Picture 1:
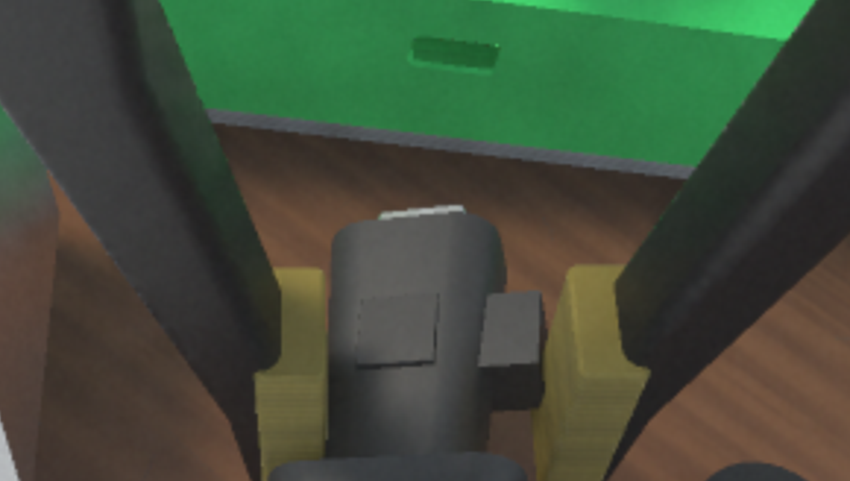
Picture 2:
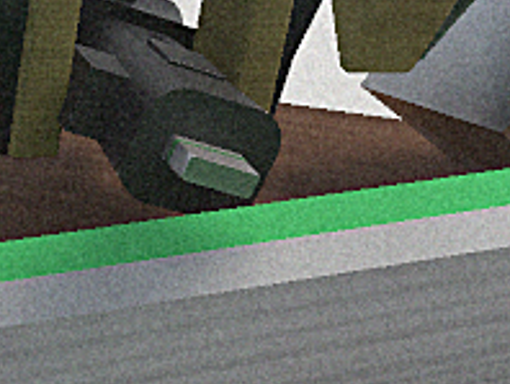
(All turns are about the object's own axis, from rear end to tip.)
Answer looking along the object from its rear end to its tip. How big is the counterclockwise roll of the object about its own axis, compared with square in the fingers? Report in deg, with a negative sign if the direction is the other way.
16
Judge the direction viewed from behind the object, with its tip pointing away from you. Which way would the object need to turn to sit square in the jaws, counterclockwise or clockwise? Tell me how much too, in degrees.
16° clockwise
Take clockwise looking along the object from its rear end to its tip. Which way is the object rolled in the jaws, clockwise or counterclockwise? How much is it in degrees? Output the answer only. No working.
16° counterclockwise
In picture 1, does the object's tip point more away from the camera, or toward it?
Away
